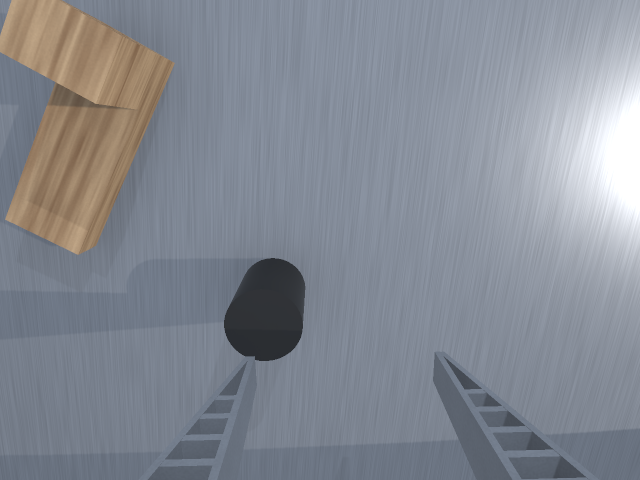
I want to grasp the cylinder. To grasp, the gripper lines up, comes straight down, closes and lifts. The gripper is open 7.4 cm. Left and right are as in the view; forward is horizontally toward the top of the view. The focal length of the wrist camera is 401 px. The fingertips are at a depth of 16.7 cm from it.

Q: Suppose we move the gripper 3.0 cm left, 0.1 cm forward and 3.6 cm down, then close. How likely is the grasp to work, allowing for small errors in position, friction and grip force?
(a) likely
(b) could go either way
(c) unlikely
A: a

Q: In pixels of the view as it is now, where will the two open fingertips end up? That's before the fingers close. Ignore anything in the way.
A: (205, 329) and (353, 325)

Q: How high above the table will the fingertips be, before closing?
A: 2.8 cm

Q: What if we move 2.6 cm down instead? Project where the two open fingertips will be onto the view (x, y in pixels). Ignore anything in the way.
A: (263, 340) and (418, 336)

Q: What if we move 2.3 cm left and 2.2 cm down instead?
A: (213, 344) and (371, 340)
